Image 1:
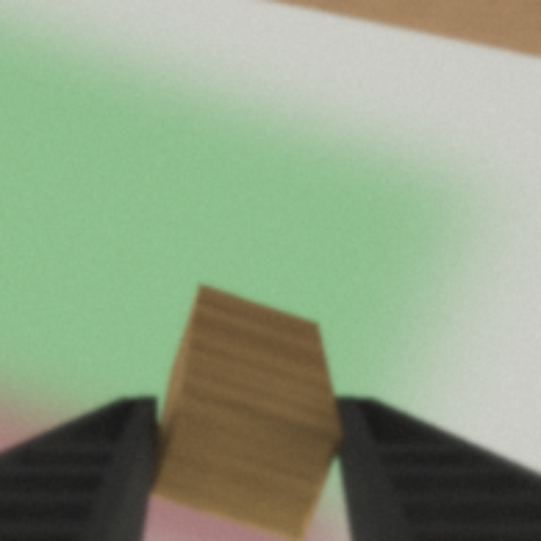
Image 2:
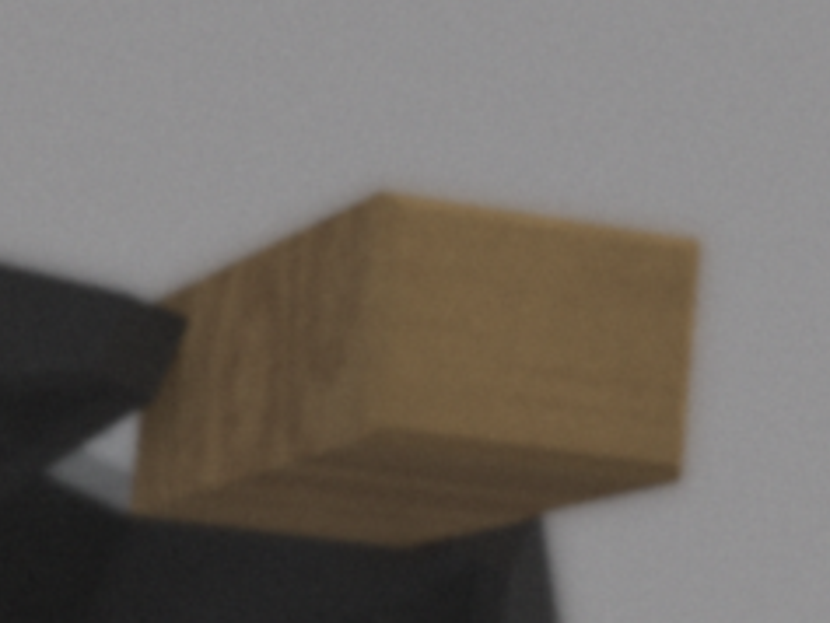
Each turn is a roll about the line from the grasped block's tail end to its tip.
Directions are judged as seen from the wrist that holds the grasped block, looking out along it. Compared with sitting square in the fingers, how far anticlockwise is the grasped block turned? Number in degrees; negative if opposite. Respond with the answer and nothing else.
-19
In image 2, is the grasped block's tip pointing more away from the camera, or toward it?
toward
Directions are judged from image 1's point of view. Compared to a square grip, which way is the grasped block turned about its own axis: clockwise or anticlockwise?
clockwise
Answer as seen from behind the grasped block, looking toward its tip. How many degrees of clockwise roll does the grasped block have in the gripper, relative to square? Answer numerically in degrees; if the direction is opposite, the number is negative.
19
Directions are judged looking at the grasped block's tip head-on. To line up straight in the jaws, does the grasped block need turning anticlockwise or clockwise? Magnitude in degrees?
clockwise, 19°
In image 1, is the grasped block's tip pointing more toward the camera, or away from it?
away
